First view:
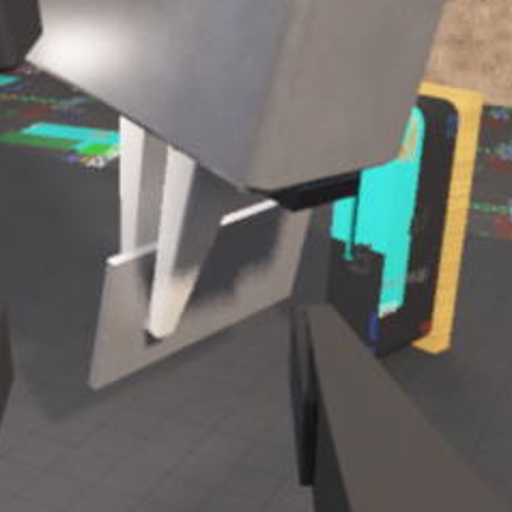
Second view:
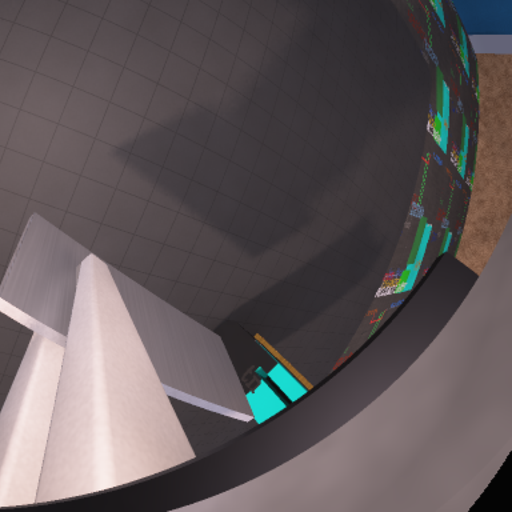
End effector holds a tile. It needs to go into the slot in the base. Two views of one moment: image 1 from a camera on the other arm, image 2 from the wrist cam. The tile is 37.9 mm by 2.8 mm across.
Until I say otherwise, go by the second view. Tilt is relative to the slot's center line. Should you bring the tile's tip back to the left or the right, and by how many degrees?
The left, 4°
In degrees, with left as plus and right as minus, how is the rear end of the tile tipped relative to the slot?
+4°
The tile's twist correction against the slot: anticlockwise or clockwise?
The twist correction is anticlockwise.
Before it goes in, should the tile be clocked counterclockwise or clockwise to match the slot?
counterclockwise
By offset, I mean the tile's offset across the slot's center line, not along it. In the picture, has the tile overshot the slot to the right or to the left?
It has overshot to the left.
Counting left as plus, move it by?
-5.4 mm
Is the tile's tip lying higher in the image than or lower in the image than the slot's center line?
Higher
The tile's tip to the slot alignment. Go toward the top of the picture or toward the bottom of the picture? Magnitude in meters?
Down, 0.0045 m
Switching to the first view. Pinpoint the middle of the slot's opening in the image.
(354, 205)
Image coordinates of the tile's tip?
(299, 241)
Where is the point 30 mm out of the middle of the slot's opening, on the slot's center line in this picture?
(297, 219)
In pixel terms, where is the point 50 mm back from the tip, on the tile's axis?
(191, 288)
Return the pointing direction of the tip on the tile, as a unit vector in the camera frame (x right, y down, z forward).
[0.64, -0.23, 0.73]
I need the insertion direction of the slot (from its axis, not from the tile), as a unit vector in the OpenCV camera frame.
[0.69, -0.15, 0.71]
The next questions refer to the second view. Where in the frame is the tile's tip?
(233, 375)
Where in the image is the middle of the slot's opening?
(282, 395)
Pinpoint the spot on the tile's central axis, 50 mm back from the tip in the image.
(128, 319)
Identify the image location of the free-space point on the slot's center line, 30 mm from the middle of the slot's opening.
(254, 379)
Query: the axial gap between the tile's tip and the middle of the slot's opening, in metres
0.0330 m
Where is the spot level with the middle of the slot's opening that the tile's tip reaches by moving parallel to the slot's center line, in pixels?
(267, 394)
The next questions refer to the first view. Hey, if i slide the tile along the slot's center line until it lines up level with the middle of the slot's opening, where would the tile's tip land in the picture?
(363, 224)
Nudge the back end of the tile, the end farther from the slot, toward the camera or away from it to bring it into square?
Away from it
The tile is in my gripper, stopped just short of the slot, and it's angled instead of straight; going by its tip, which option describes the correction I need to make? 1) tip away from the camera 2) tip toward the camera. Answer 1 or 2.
2
